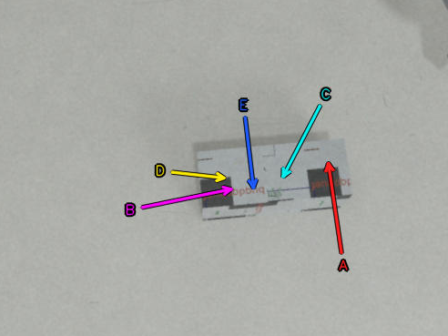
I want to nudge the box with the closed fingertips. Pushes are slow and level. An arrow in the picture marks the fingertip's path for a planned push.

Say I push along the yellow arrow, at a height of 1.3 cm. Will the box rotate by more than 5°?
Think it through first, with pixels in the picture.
The push goes from (172, 172) to (224, 177).
In the picture, it goes mostly right.
The center of mass is at (271, 180).
The push's line passes through the center of mass.
Pushing right, through the center of mass, slides it with almost no turn.
Answer: No
